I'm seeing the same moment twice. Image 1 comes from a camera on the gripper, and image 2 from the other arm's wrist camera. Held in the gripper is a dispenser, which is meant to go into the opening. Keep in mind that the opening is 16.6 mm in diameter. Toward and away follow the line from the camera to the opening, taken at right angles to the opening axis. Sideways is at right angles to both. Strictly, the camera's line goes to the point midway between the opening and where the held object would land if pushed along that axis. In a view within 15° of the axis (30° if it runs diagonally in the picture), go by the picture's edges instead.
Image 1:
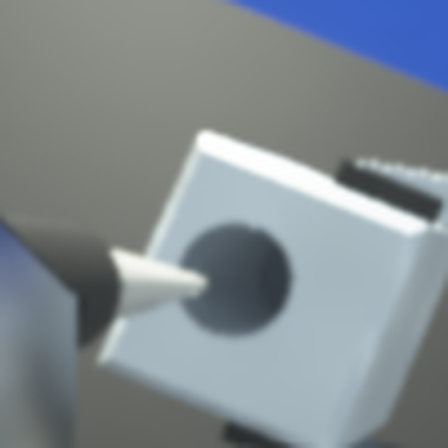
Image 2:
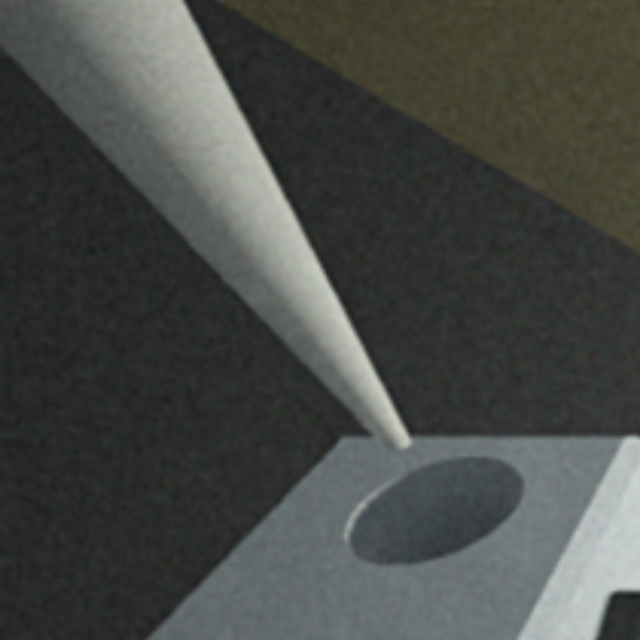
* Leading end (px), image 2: [398, 445]
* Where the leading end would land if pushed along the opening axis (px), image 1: [215, 284]
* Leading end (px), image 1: [198, 285]
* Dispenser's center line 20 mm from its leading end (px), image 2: [254, 244]
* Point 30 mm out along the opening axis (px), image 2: [219, 208]
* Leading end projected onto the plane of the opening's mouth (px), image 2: [433, 493]
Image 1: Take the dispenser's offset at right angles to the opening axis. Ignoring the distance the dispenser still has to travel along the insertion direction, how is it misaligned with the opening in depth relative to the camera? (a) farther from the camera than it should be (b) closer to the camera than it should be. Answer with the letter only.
a
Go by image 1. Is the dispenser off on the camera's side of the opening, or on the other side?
the other side
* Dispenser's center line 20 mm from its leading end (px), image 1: [132, 286]
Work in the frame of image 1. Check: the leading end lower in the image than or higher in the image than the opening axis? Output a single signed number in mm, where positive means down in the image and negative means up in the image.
1
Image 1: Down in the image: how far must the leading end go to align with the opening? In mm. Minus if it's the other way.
-1
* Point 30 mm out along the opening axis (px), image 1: [142, 281]
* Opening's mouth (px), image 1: [234, 280]
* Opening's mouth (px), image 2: [437, 507]
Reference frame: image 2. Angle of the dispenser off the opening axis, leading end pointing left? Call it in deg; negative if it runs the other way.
0
